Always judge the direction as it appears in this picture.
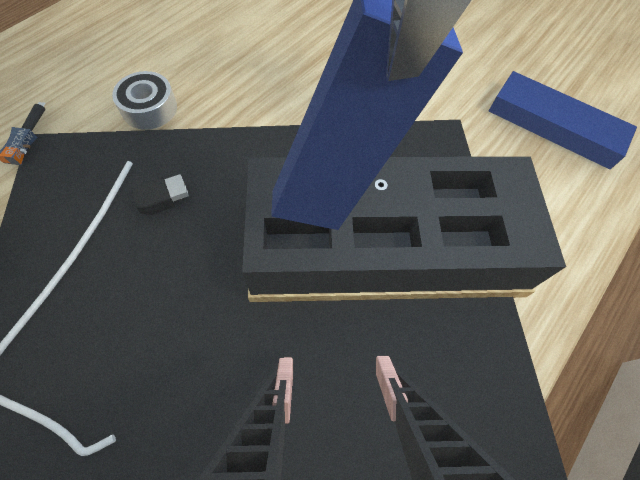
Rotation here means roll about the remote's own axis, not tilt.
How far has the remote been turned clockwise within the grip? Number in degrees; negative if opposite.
14

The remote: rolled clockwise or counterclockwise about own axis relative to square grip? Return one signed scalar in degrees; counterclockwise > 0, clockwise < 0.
-14
